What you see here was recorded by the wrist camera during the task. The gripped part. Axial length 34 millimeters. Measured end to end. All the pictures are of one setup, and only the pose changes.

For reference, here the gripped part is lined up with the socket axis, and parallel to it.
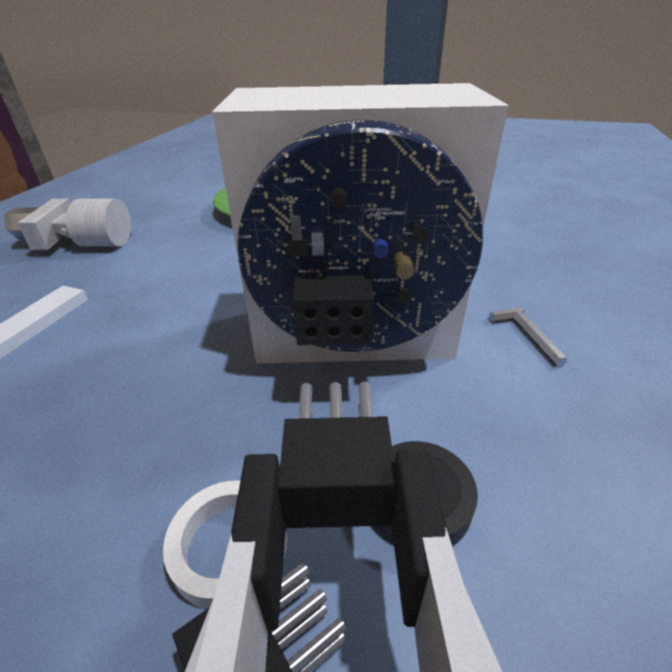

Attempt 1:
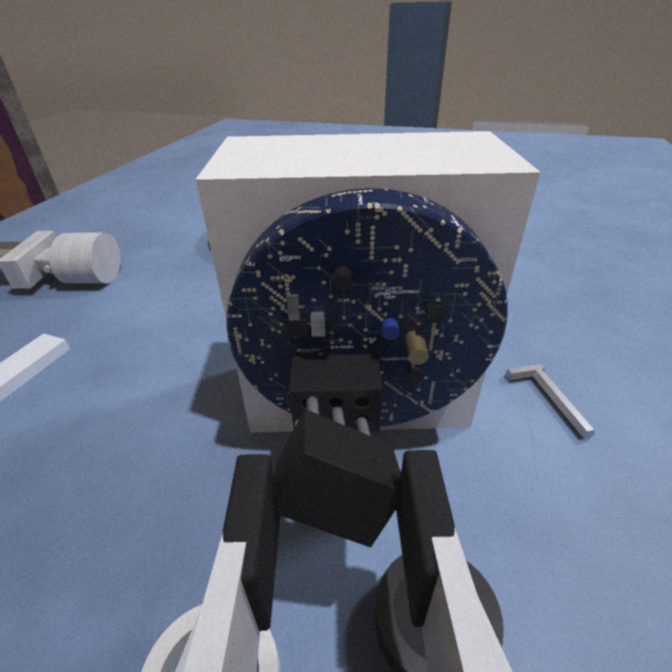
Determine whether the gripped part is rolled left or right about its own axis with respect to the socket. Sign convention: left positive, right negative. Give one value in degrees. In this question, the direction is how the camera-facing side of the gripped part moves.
-28.8

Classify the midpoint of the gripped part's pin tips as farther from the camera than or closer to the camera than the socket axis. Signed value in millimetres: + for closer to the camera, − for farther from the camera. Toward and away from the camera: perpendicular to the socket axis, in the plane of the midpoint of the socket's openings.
1.4

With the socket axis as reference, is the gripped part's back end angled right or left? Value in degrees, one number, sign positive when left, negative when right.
-3.2

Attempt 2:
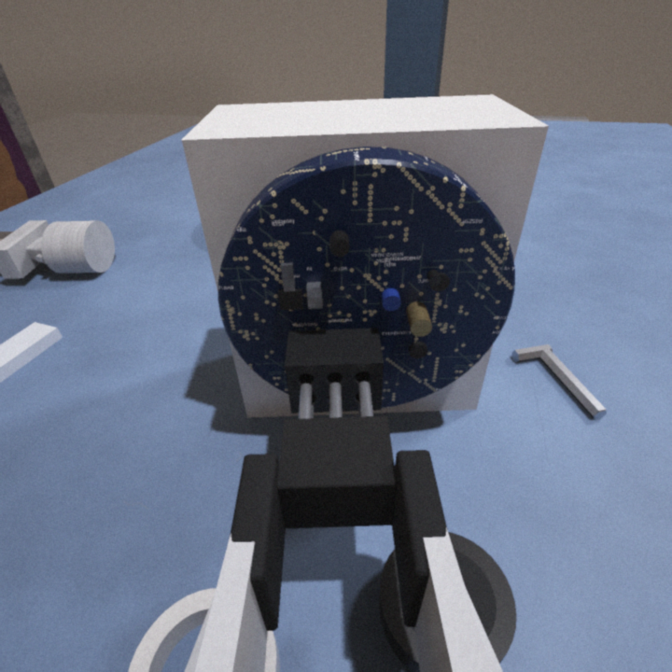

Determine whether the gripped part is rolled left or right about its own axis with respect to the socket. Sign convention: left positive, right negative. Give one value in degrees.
0.0

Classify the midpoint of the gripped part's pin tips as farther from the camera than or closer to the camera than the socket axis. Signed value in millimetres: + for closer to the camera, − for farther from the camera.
0.0

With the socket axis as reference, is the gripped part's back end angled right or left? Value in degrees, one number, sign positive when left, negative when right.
0.1

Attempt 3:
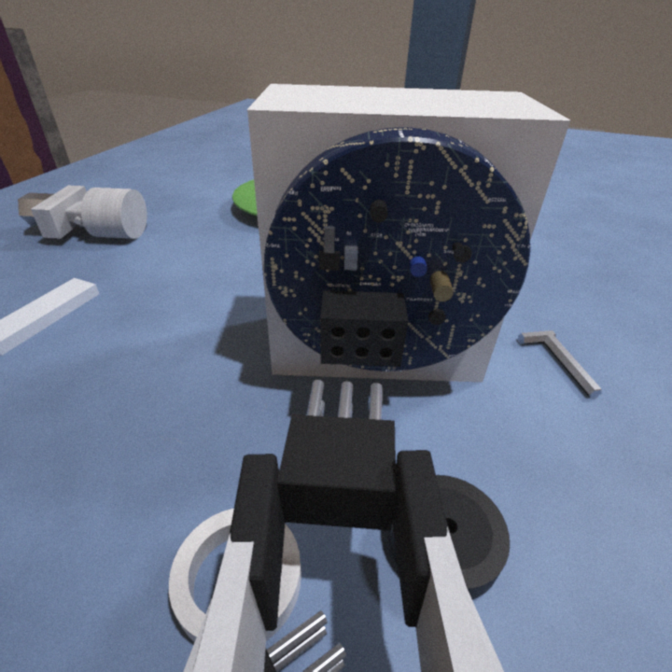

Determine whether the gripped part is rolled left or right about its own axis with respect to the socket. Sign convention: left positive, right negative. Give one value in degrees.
2.3

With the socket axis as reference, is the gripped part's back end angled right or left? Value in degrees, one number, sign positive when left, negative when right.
3.7

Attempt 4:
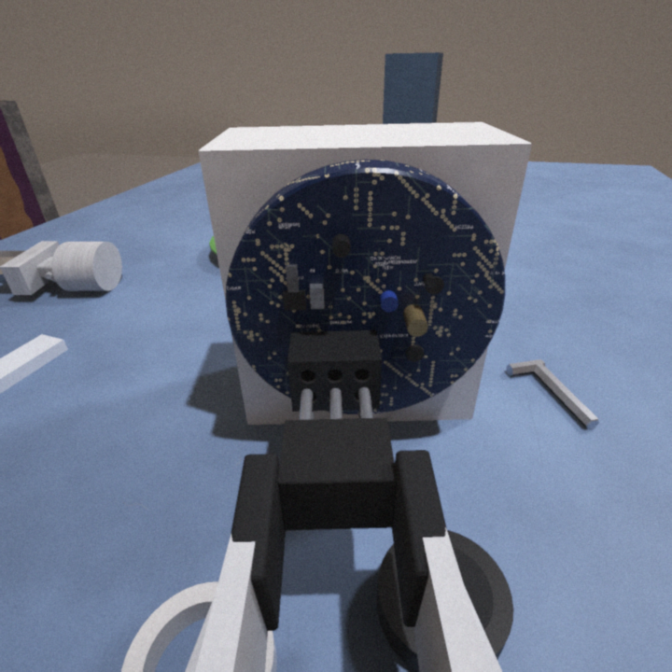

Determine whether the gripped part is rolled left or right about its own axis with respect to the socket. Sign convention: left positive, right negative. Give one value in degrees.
0.0

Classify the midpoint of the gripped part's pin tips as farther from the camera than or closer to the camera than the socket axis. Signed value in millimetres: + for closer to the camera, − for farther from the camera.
-0.3

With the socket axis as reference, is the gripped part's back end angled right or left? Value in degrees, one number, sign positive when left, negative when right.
0.0

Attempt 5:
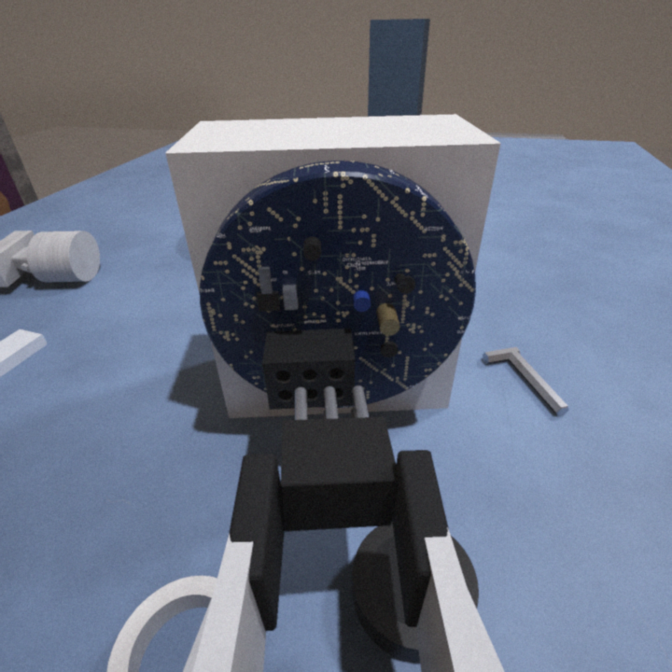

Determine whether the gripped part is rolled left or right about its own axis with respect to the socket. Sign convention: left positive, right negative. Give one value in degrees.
-3.1

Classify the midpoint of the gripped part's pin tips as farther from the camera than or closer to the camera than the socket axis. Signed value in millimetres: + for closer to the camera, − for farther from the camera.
2.7

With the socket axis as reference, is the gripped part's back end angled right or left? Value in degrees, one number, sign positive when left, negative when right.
-2.0

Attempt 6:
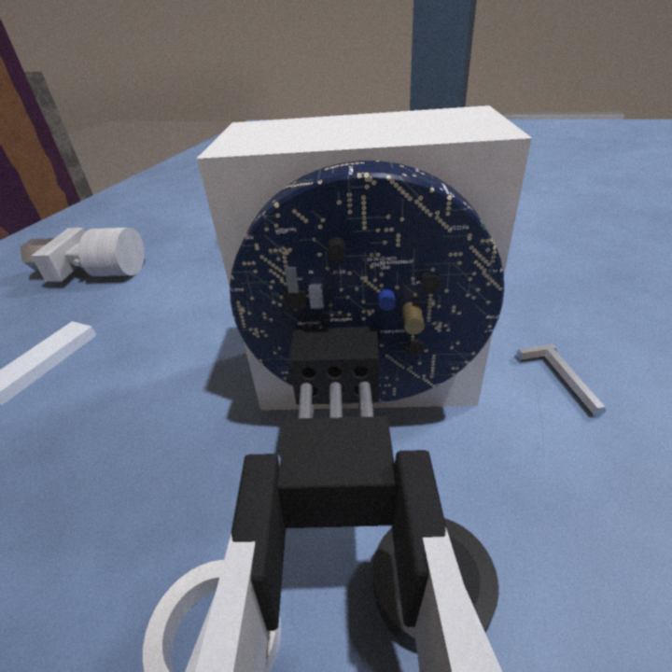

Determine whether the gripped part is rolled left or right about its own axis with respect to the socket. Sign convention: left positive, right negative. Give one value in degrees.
-2.9

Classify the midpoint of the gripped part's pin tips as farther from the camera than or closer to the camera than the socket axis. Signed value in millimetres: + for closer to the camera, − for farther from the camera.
6.0

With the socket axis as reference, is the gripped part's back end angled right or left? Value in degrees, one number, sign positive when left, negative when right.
-2.9

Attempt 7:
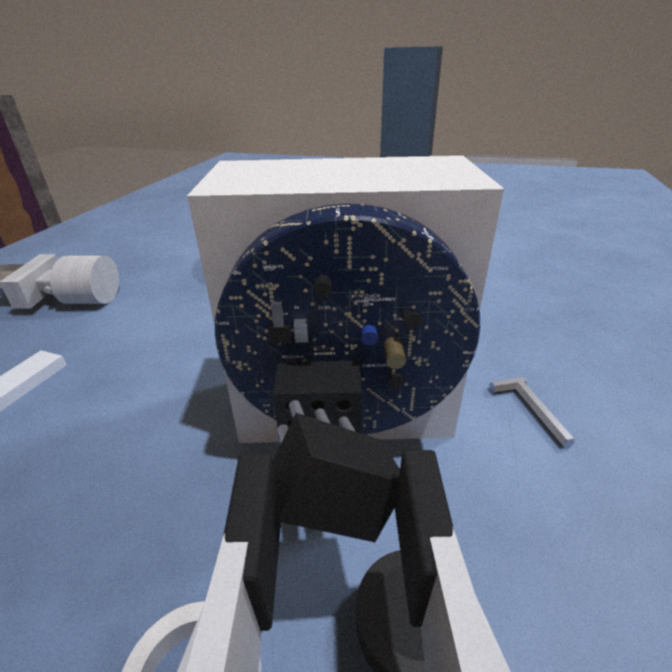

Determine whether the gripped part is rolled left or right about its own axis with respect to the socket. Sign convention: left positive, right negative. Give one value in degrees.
-29.7

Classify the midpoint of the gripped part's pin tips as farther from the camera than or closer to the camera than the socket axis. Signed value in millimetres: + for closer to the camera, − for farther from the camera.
5.6

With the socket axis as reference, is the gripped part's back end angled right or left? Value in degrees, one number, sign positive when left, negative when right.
-13.0
